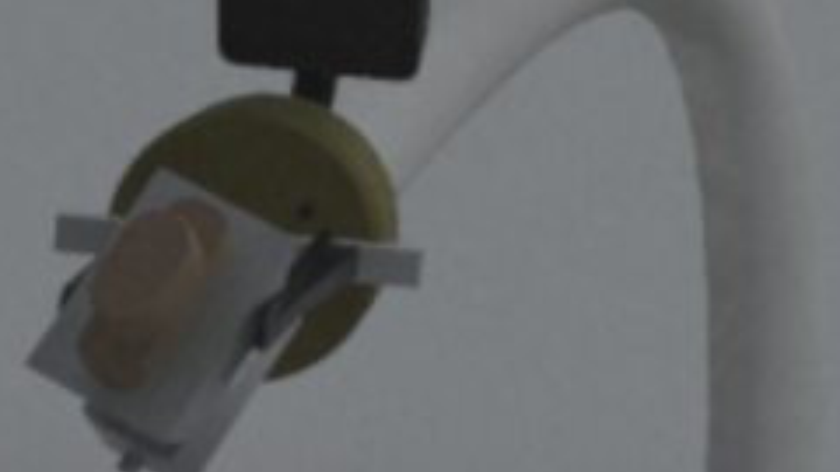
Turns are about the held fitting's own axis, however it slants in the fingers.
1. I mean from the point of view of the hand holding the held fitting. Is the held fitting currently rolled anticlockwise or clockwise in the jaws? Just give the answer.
anticlockwise

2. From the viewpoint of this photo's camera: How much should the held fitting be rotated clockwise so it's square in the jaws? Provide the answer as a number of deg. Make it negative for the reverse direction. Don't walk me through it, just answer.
-24
